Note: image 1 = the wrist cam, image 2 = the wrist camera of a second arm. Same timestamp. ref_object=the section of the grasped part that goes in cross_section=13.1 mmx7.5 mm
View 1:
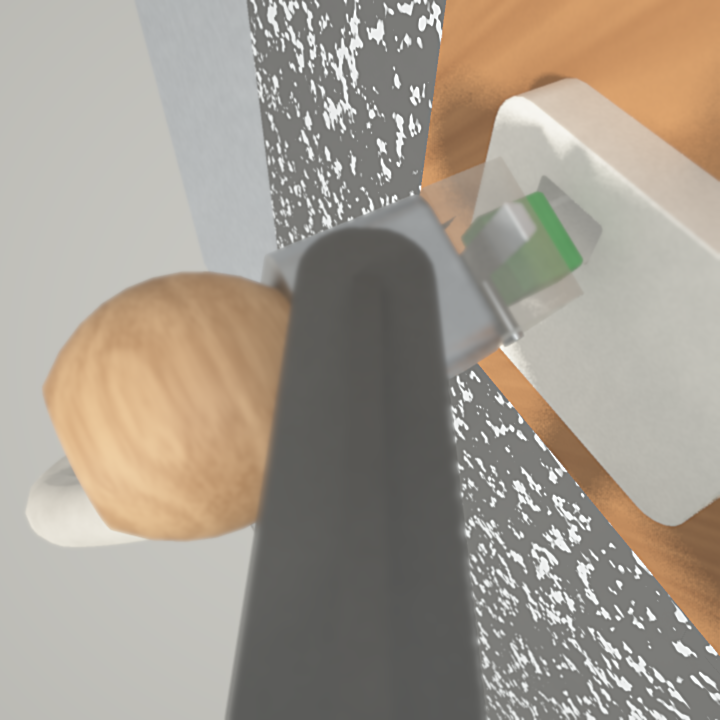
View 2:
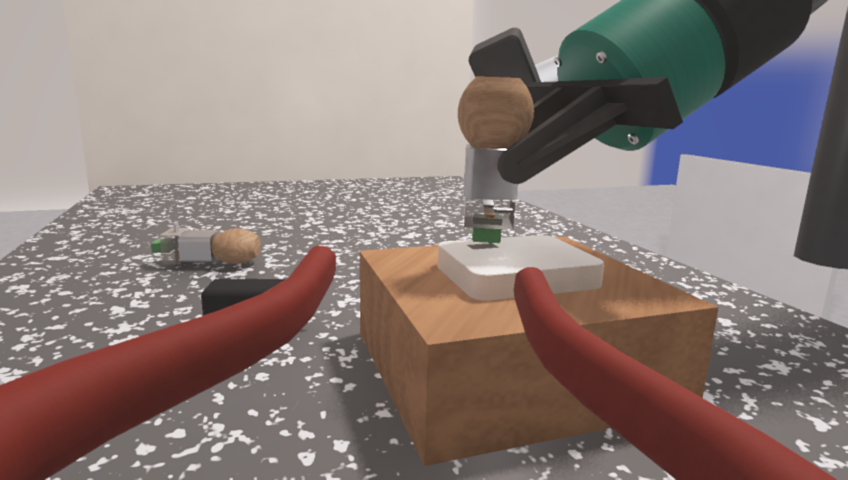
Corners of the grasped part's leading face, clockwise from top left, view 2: (472, 237), (498, 239), (500, 243), (472, 241)
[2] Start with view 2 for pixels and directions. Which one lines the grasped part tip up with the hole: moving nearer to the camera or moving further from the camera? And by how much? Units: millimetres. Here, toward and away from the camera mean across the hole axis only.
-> Further, 0.7 mm
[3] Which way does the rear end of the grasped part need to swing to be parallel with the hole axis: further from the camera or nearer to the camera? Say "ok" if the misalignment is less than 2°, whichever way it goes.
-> ok
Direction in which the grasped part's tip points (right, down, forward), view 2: [-0.04, 0.96, 0.26]
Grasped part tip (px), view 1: (550, 236)
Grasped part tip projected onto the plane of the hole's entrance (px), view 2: (485, 246)
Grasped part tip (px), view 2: (486, 240)
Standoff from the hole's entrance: 3.0 mm
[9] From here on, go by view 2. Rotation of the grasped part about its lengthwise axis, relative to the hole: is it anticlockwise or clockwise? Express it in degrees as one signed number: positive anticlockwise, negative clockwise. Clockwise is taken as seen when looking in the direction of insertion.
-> -22
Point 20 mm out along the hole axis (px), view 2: (485, 204)
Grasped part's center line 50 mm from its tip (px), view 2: (494, 131)
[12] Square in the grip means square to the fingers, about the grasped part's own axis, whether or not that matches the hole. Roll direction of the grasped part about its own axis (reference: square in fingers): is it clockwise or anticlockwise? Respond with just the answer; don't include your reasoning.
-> Clockwise
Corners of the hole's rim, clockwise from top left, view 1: (542, 172), (604, 227), (585, 267), (529, 213)
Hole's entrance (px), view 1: (564, 219)
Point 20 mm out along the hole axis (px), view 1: (458, 266)
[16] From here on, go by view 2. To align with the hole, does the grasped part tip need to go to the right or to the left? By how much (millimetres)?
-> Left, 1.4 mm
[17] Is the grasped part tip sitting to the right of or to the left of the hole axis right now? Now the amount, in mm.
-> Right, 1.4 mm
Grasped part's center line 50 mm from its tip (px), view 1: (255, 374)
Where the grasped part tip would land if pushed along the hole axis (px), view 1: (565, 229)
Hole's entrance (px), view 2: (482, 246)
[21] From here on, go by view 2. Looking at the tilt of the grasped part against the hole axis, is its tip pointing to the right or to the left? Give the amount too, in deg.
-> Left, 1°
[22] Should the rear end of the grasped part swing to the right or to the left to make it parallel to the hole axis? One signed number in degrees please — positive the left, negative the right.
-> 1
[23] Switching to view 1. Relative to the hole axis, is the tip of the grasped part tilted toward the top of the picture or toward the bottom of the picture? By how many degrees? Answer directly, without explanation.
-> Up, 1°
